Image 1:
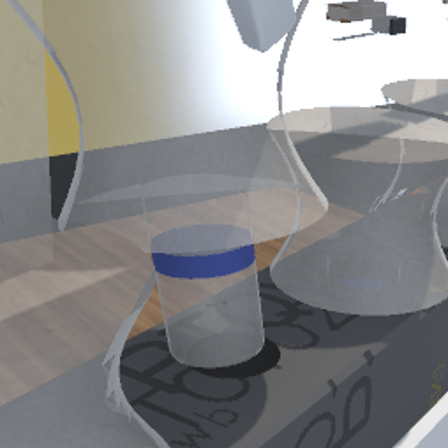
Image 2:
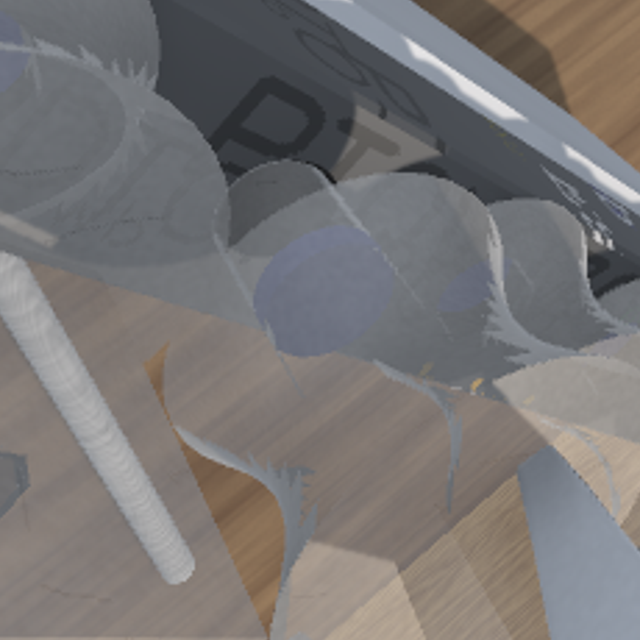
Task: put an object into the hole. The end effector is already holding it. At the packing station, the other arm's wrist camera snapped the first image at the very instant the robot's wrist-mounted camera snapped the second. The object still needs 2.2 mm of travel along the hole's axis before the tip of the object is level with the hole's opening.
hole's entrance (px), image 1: (233, 354)
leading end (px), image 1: (218, 347)
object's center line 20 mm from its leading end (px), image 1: (197, 210)
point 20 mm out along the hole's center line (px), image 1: (226, 225)
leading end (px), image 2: (272, 210)
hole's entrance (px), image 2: (280, 210)
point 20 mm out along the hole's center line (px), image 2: (340, 336)
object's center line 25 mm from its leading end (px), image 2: (371, 360)
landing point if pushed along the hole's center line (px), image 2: (266, 198)
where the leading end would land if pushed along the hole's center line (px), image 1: (218, 360)
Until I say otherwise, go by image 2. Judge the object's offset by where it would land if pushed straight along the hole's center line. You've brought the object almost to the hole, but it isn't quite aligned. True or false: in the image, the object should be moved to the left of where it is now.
False
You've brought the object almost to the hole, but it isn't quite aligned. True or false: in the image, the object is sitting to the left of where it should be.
True
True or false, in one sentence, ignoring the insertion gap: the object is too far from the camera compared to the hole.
False, it is not too far from the camera.
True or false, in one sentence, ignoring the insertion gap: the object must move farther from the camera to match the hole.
True, it must move farther from the camera.
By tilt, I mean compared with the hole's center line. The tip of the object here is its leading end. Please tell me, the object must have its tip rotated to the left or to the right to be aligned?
To the right.
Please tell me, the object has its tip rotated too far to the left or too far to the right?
Too far to the left.
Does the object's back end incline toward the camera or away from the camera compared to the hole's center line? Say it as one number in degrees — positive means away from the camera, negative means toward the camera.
-3
